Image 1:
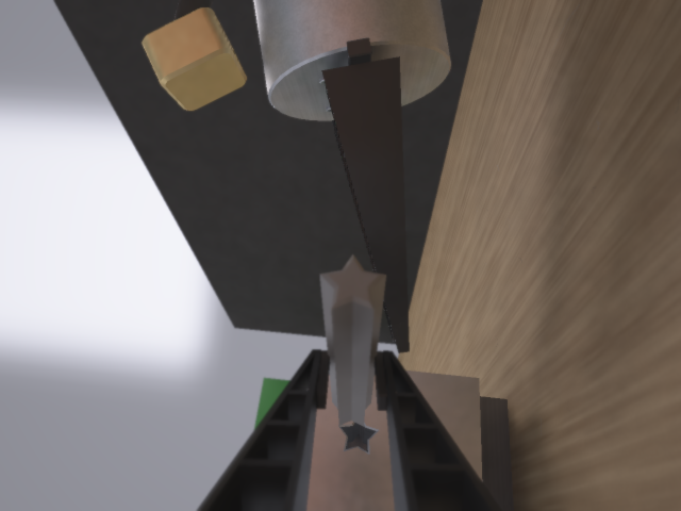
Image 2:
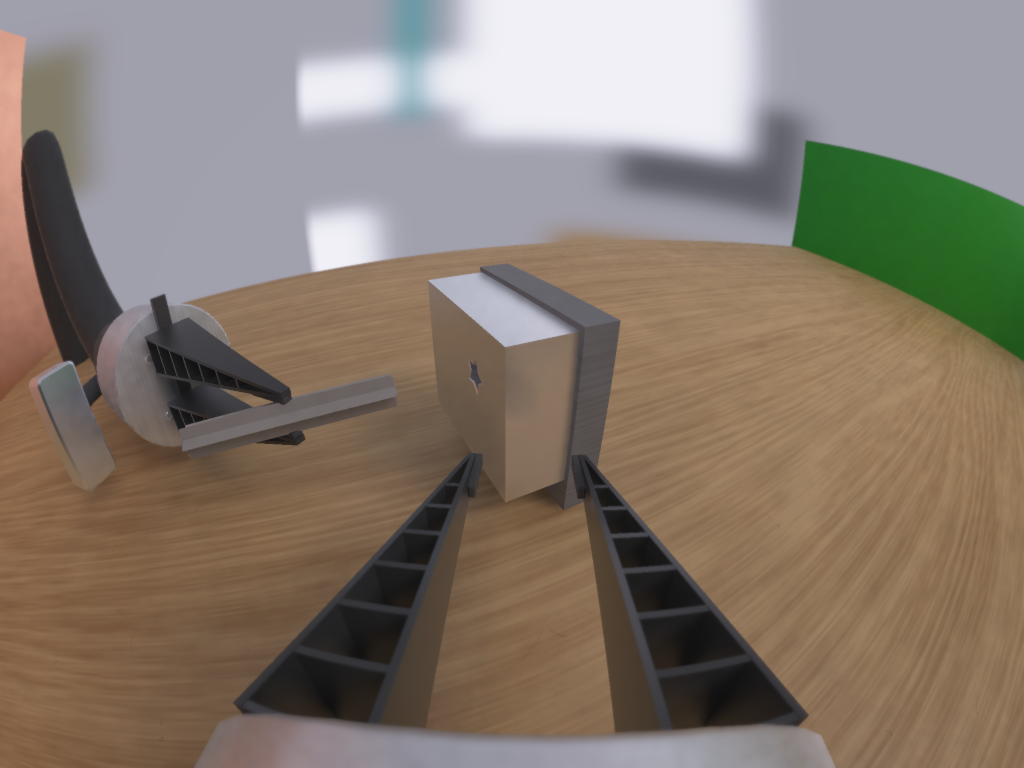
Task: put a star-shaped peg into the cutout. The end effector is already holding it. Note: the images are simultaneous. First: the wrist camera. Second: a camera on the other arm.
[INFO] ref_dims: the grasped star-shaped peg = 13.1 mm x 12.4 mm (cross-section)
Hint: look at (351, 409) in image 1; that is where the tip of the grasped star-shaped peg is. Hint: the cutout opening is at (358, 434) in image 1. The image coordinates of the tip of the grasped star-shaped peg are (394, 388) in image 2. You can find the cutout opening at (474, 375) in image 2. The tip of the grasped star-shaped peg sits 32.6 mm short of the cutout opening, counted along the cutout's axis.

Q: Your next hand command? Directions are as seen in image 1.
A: Twist the star-shaped peg 5° clockwise, as seen from its back end. Move the star-shaped peg 2.6 mm right. Then slide it straight in.
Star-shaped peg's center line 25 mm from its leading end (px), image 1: (351, 385)
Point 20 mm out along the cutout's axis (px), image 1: (358, 420)
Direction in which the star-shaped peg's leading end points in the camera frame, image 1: [0.03, 0.54, 0.84]
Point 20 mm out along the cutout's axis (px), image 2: (426, 386)
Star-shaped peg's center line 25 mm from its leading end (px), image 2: (330, 404)
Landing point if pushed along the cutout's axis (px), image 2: (473, 369)
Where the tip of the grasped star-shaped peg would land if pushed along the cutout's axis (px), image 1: (351, 434)
